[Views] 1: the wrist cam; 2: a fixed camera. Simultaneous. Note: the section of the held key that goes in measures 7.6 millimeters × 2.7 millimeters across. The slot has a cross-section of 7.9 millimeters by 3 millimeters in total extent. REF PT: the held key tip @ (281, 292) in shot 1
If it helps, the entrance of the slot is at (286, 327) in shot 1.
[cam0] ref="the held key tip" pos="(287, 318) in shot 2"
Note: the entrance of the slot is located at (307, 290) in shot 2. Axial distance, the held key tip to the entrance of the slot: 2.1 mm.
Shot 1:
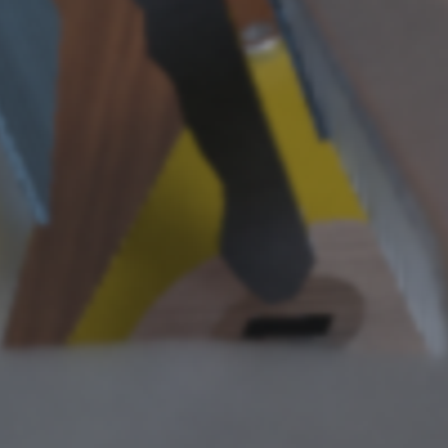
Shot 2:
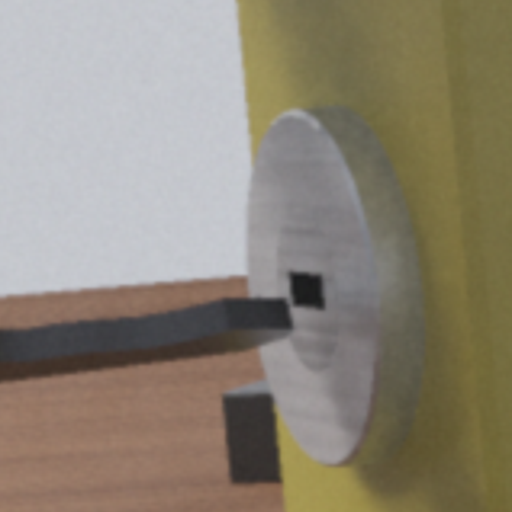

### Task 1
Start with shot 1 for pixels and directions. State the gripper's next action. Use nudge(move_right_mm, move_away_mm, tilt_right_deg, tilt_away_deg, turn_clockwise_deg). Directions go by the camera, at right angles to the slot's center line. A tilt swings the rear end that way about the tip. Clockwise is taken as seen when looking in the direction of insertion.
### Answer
nudge(-0.6, -2.0, 0, 0, 20)
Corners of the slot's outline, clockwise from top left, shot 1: (248, 317), (335, 313), (326, 337), (238, 340)
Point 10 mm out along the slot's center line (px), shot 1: (251, 233)
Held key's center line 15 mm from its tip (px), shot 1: (227, 147)
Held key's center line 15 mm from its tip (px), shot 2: (111, 340)
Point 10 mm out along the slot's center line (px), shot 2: (191, 305)
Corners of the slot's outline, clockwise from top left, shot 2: (288, 270), (322, 274), (326, 310), (292, 306)
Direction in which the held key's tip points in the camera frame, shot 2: [0.95, -0.13, 0.28]
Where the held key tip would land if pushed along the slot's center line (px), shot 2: (311, 315)
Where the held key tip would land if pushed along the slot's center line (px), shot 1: (288, 311)
